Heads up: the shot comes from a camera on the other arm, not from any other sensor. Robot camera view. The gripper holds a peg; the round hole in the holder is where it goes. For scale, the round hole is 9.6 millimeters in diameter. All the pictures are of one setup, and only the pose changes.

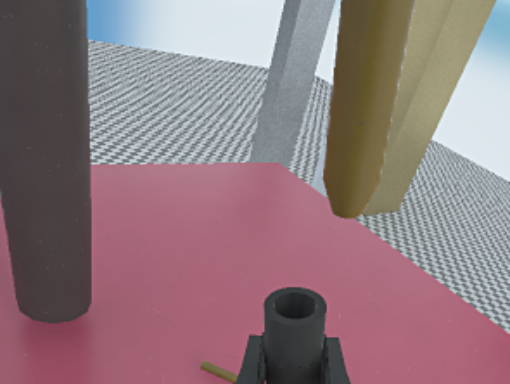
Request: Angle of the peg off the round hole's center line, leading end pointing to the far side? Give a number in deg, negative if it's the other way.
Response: 3
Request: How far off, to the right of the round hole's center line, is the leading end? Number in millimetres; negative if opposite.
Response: 8.5
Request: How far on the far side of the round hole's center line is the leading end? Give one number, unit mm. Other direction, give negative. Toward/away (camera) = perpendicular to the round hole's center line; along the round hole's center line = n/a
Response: -5.3
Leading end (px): [346, 211]
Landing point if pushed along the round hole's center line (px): [333, 323]

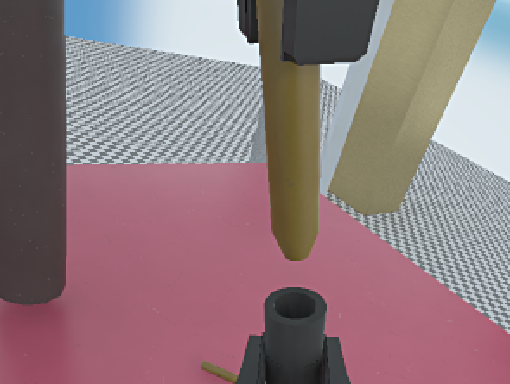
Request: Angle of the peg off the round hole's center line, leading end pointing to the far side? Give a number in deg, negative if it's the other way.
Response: -2
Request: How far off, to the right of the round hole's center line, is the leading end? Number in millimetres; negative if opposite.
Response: -0.1
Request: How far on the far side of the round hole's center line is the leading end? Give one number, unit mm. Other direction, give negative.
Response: 0.0
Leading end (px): [296, 254]
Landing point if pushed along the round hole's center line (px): [294, 305]

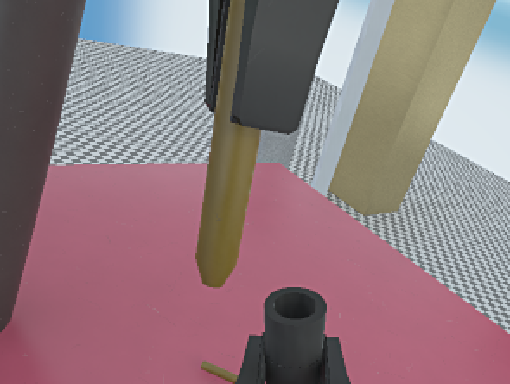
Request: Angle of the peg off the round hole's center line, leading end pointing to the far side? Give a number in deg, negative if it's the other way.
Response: -11
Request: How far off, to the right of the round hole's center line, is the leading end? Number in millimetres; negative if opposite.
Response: -18.3
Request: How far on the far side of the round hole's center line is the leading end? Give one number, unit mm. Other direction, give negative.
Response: 8.4
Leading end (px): [212, 282]
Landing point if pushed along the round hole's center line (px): [212, 285]

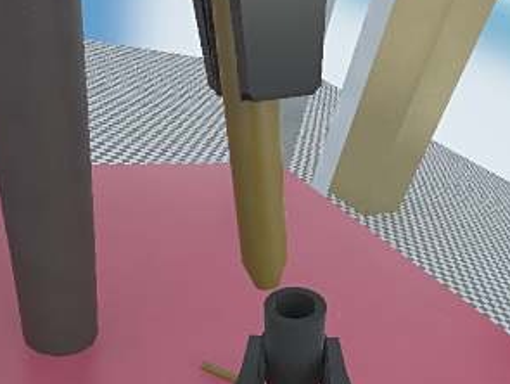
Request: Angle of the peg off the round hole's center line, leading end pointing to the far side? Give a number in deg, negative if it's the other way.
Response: -7
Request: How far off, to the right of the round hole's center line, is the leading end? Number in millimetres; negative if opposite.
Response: -6.1
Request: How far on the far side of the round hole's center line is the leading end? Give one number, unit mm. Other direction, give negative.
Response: -1.8
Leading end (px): [266, 284]
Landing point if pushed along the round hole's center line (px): [267, 310]

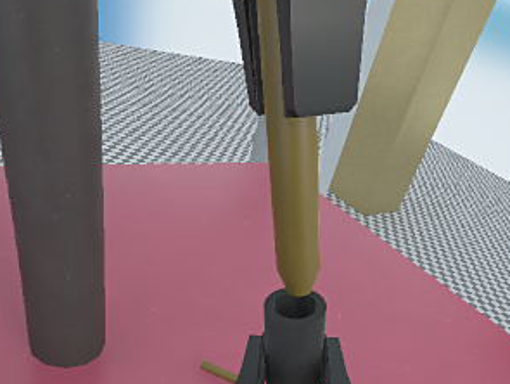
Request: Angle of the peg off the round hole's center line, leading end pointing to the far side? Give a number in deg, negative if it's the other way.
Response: -11
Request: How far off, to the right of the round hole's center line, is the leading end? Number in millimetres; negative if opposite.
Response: 0.8
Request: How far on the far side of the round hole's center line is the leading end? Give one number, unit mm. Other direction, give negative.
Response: 1.1
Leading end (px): [299, 291]
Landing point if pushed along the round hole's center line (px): [299, 302]

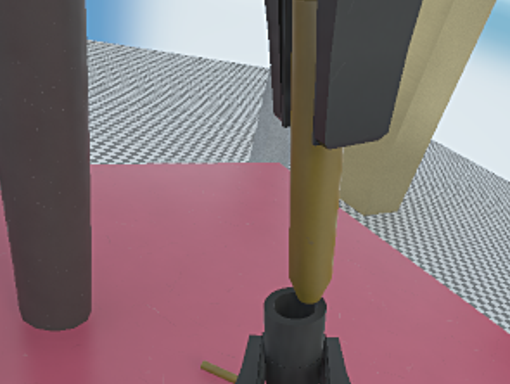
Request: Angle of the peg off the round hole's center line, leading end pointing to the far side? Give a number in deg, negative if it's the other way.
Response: 0
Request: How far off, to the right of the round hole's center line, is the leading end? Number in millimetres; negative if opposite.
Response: 3.0
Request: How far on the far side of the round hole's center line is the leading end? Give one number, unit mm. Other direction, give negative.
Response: 2.0
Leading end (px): [309, 296]
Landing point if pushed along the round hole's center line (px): [308, 300]

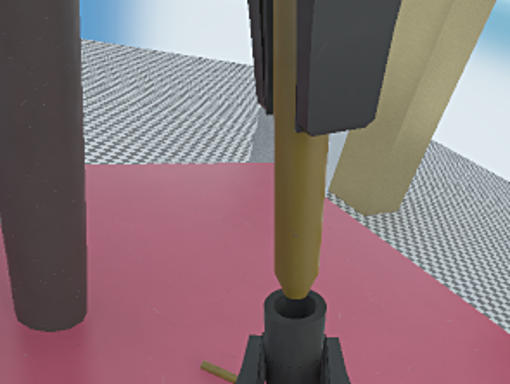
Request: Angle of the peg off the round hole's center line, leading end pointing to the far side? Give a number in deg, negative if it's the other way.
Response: 0
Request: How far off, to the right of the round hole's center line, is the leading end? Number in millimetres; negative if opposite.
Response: 0.0
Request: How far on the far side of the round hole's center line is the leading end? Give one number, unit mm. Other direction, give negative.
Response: 0.0
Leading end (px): [295, 292]
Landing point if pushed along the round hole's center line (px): [295, 305]

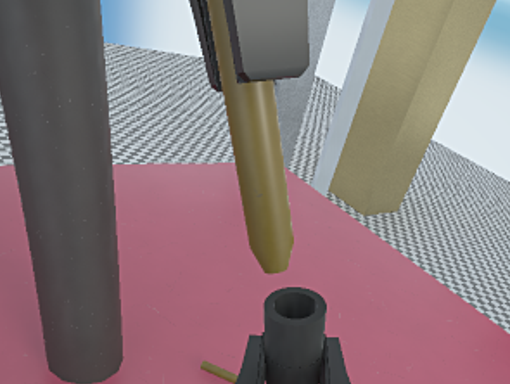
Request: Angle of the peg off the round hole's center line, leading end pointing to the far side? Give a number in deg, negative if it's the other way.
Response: -17
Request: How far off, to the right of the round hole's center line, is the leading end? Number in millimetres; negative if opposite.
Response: -4.3
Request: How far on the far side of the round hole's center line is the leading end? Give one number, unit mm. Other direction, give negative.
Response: 2.2
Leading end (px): [275, 270]
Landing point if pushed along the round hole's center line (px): [275, 298]
